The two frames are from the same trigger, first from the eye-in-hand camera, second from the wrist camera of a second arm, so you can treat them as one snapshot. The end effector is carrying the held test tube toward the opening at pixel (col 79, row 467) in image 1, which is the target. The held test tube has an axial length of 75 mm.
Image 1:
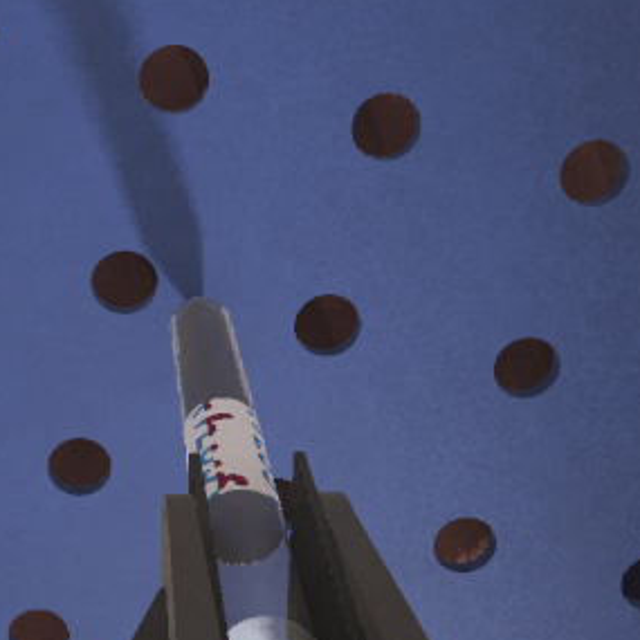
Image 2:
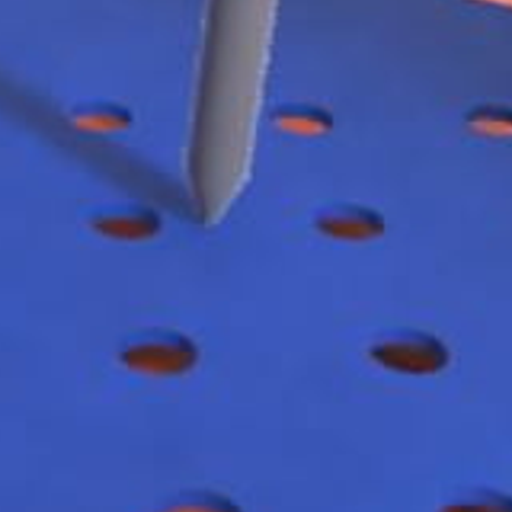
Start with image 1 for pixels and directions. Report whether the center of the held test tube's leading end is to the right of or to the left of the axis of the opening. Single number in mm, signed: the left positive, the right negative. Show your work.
Tip at (196,303), opening at (79,467)
Gap along the axis ≈ 0.2 mm
Pushed straight in, it lands at (196,303)
Its miss has a component of 127.2 px to the right
Scale that way ≈ 6.37 px/mm
Offset = 127.2 / 6.37 = 20.0 mm
Answer: -20.0

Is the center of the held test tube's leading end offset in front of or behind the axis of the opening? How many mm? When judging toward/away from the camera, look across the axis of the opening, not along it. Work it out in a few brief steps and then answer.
Image 1: tip at (196,303), opening at (79,467)
Image 2: tip at (207,222), opening at (157,351)
Let g be the gap along the axis, d the offset away from image 1's camera, and s the offset to the right in image 1
s ≈ 20.0 mm
In image 1 it looks -24.8 mm out along the axis: 0.5 g + 0.86 d - 0.1 s = -24.8
In image 2 it looks 18.8 mm out along the axis: 0.83 g - 0.5 d + 0.27 s = 18.8
Solving: g = 0.1 mm, d = -26.6 mm
Answer: 26.6 mm in front

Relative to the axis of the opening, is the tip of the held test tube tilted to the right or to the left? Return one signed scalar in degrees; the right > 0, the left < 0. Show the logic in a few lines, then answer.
Tip at (196,303)
50 mm back along its center line: (233,492)
If it were straight, that would be at (234,475)
The difference has a component of 1.9 px to the left
At about 9.21 px/mm, that's 1.9 / 9.21 = 0.2 mm
Its rear end leans asin(0.2 / 50) = 0° that way
Answer: 0

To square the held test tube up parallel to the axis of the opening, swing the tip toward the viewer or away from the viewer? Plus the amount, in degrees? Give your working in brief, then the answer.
If it were straight, the held test tube would be seen about 22° from end-on
It's seen about 25° from end-on
Its rear end leans 25 - 22 = 3° away from the viewer, so its tip points toward the viewer
Answer: 3° away
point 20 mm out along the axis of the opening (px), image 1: (76,540)
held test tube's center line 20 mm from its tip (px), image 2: (226,95)
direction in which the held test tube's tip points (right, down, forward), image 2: [-0.07, 0.78, 0.62]
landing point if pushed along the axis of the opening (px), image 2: (207,223)

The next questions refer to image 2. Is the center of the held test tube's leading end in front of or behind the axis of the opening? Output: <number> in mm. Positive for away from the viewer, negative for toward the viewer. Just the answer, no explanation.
33.1

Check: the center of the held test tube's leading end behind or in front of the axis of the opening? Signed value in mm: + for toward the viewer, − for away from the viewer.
-33.1
